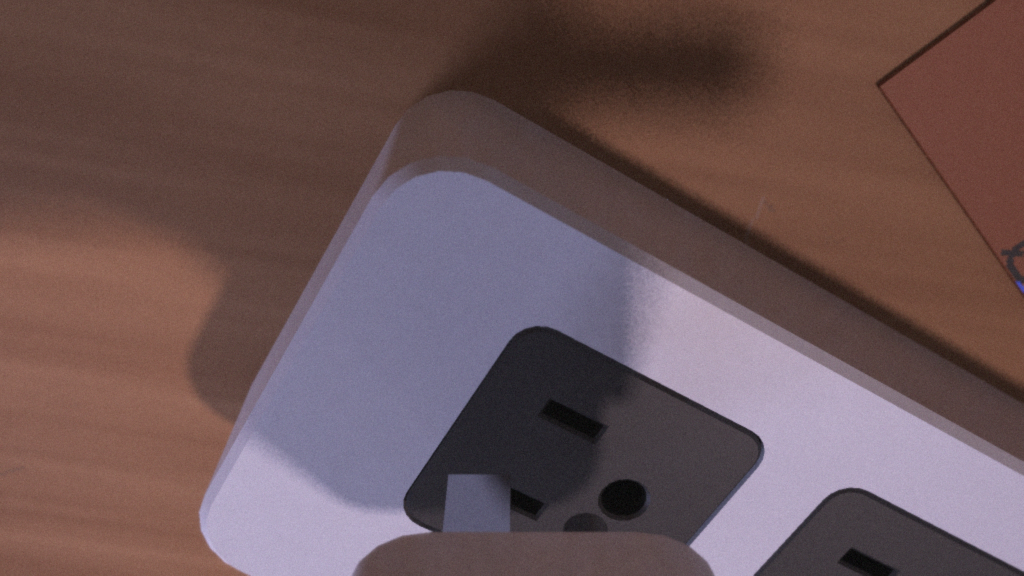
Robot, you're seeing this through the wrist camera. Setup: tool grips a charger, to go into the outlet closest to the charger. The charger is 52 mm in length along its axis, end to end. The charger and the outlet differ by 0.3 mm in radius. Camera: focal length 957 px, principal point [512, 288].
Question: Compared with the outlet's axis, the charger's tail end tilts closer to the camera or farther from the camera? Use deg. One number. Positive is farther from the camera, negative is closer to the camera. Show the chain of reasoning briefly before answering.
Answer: If it were straight, the charger would be seen about 41° from end-on
It's seen about 38° from end-on
Its tail end leans 41 - 38 = 3° closer to the camera, so its tip points farther from the camera
=> -3
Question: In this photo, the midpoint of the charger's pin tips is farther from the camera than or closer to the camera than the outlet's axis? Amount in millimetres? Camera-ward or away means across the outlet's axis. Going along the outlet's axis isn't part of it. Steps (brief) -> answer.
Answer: Tip at [529, 528], outlet at [581, 479]
Gap along the axis ≈ 9.3 mm
Pushed straight in, it lands at [526, 473]
Its miss has a component of 10.5 px closer to the camera
Scale that way ≈ 7.03 px/mm
Offset = 10.5 / 7.03 = 1.5 mm
=> 1.5 mm closer
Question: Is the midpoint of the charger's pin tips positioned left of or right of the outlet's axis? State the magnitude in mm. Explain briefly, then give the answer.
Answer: Tip at [529, 528], outlet at [581, 479]
Gap along the axis ≈ 9.3 mm
Pushed straight in, it lands at [526, 473]
Its miss has a component of 54.0 px left
Scale that way ≈ 8.76 px/mm
Offset = 54.0 / 8.76 = 6.2 mm
=> 6.2 mm left
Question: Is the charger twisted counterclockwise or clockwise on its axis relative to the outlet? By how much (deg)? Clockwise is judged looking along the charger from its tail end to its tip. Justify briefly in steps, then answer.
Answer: Across its tip, its midline runs from [451, 528] to [606, 528]
Matched to the outlet, that would run from [461, 495] to [594, 559]
So it's rolled about 31° counterclockwise
=> 31 degrees counterclockwise
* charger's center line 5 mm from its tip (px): [529, 560]
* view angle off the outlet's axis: 38 degrees
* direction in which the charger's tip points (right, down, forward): [0.00, -0.41, 0.91]
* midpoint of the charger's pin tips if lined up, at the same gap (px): [588, 535]
